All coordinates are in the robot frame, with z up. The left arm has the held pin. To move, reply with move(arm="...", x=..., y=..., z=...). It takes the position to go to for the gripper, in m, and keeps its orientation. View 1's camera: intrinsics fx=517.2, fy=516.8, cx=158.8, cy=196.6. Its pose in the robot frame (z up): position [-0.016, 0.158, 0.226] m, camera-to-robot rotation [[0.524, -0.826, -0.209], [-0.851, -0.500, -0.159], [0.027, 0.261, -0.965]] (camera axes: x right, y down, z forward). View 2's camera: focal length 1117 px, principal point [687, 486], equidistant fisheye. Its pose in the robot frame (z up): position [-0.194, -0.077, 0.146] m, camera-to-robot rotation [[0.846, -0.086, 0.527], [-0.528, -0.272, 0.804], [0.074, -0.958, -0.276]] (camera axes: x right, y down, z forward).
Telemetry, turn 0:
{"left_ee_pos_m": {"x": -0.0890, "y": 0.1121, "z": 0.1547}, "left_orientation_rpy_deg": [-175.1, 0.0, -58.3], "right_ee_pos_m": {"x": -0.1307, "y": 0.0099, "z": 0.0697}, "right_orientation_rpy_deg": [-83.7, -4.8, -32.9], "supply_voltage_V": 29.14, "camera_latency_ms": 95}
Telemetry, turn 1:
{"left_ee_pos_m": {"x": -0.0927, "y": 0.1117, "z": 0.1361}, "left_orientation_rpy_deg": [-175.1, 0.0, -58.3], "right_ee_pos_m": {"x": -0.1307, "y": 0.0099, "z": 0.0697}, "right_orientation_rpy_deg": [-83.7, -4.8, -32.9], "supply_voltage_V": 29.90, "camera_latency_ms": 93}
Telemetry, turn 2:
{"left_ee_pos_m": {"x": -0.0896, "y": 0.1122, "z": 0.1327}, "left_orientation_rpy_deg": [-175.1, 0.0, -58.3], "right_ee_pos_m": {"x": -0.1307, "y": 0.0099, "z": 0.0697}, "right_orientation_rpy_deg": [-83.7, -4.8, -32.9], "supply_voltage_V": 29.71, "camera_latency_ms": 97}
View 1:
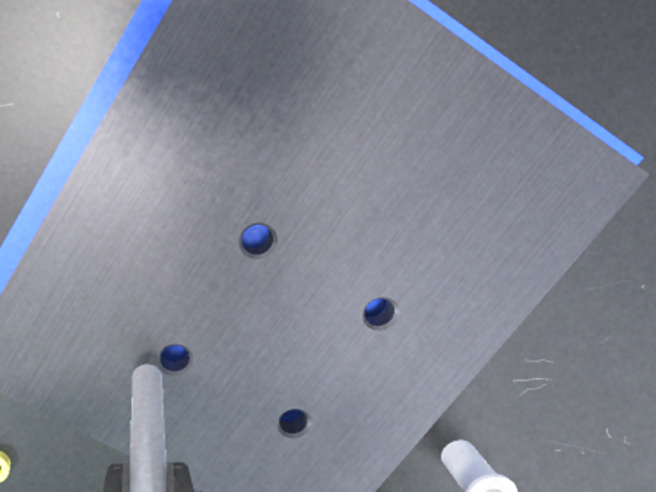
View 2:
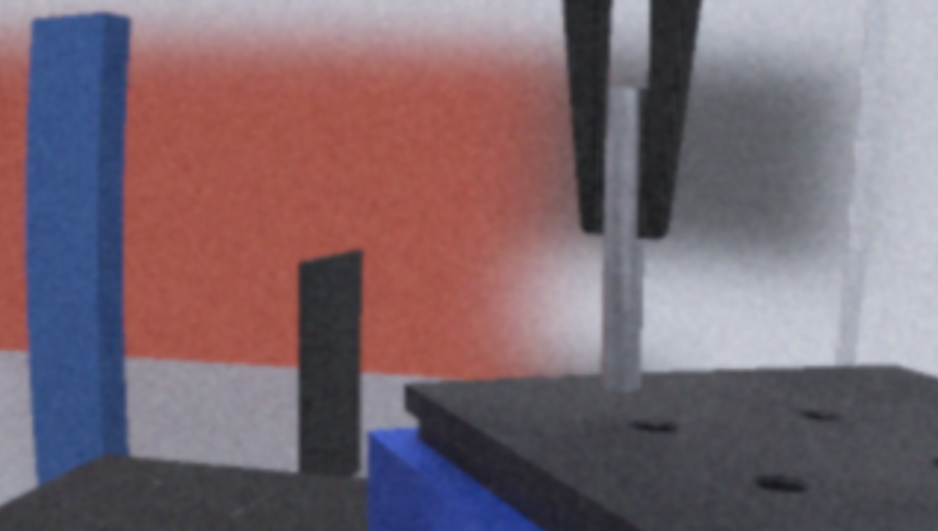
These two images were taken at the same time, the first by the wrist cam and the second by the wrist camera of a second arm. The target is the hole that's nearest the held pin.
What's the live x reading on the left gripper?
-0.0896

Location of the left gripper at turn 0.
{"x": -0.0890, "y": 0.1121, "z": 0.1547}
